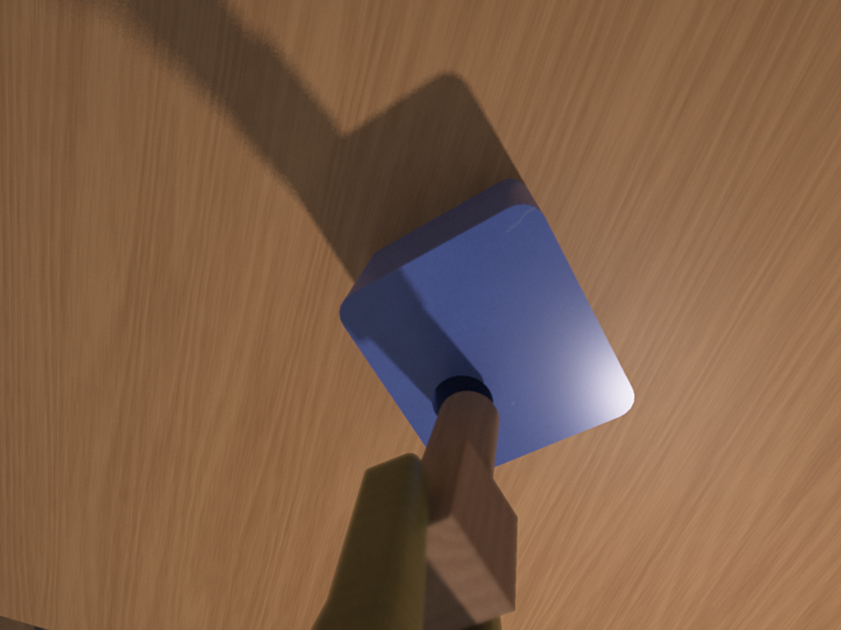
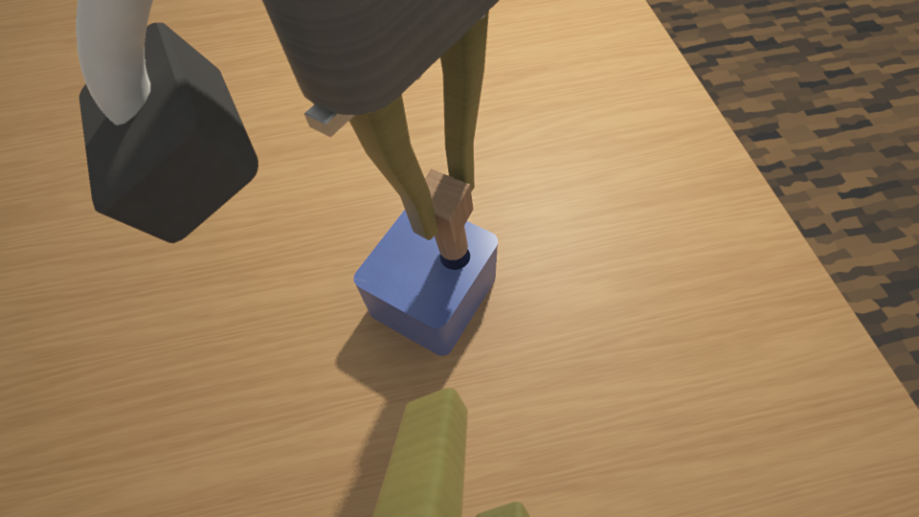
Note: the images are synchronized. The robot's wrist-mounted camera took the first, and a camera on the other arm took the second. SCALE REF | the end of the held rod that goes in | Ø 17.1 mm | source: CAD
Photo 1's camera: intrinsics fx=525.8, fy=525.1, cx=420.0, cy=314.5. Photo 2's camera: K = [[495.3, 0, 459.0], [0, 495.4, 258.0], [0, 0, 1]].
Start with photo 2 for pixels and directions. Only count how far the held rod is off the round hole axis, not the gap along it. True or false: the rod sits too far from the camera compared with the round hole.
True

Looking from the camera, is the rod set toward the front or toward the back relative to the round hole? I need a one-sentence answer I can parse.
It is set toward the back.

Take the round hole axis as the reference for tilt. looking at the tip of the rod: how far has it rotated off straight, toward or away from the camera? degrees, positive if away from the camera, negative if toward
+8.0°

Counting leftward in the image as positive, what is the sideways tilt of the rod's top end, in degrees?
3.7°

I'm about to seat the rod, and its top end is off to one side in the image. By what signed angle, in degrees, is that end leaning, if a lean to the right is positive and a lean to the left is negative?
-3.7°
